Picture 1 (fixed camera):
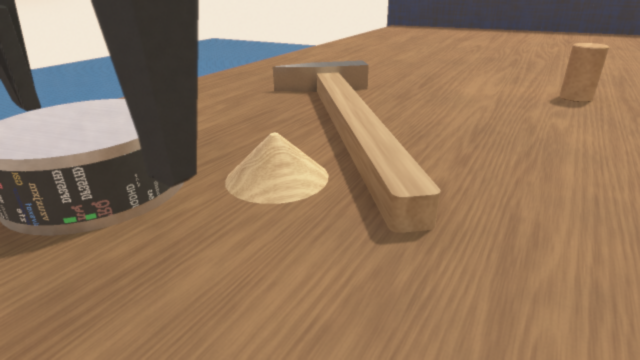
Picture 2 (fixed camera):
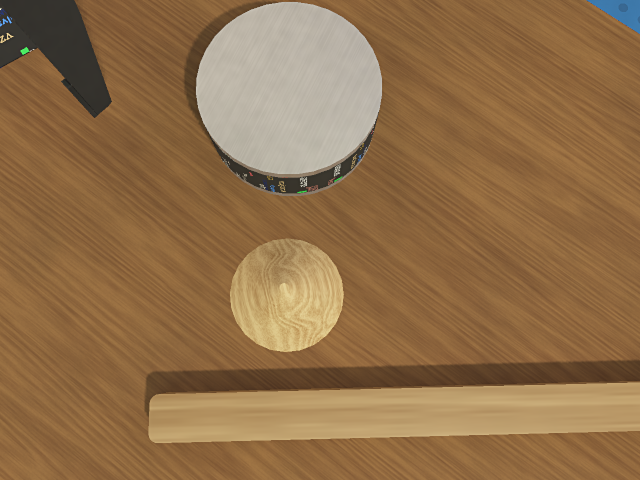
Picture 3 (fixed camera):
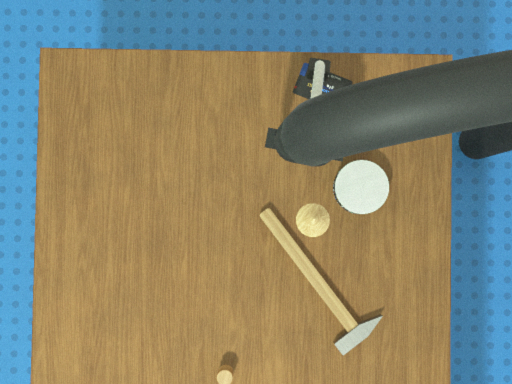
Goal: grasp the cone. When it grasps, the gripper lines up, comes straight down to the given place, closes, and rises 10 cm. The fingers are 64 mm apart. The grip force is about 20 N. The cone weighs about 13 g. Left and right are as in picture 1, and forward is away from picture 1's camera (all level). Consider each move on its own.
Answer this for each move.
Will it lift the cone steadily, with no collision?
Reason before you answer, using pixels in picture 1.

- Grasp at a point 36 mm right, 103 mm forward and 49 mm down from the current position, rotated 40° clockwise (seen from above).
Open fingertips: [280, 132] and [294, 181]
Their height above the table: 14 mm
Way in: clear.
The fingers overlap it by 9 mm from their tips.
They meet a corner or a slope.
That's too steep for friction to hold.
Answer: No.

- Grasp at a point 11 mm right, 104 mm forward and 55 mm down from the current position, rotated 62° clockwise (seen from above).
Open fingertips: [213, 191] and [260, 141]
Their height above the table: 8 mm
Way in: clear.
The fingers overlap it by 2 mm from their tips.
They only catch its edge, so the first finger pushes it aside.
Answer: No.
